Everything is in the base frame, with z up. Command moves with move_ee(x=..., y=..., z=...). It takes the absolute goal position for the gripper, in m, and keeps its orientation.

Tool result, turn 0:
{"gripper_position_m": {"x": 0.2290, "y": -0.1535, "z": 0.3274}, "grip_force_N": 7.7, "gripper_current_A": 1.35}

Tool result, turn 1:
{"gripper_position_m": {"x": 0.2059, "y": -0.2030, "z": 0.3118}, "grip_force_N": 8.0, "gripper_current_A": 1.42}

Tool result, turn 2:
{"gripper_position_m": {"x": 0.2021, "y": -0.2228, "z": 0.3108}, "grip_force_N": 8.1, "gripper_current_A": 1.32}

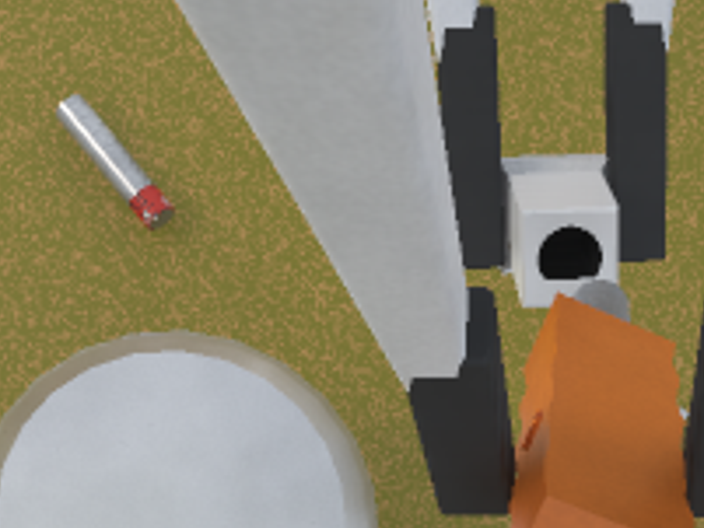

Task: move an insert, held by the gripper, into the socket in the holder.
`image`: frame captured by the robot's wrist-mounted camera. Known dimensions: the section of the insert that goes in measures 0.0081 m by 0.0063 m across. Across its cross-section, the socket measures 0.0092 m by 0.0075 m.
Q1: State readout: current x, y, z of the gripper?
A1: {"x": 0.2021, "y": -0.2228, "z": 0.3108}

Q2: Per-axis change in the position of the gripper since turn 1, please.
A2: {"x": -0.0038, "y": -0.0198, "z": -0.0010}
